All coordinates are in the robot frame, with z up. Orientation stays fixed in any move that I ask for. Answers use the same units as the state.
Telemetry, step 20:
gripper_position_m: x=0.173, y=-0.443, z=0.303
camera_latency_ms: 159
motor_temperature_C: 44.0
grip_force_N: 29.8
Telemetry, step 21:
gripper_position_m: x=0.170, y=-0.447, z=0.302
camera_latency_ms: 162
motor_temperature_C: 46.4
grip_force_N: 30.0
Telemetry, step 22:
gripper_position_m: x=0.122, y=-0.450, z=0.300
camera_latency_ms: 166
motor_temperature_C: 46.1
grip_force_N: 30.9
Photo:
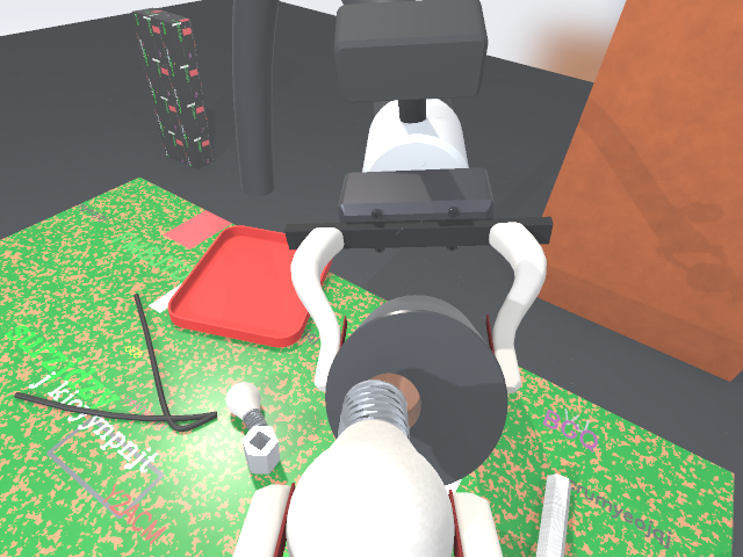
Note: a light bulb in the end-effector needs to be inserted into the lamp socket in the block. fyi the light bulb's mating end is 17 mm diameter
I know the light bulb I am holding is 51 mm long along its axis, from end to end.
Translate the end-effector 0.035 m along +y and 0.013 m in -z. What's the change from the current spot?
x=0.000, y=0.035, z=-0.013

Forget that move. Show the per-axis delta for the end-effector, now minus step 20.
x=-0.051, y=-0.007, z=-0.003
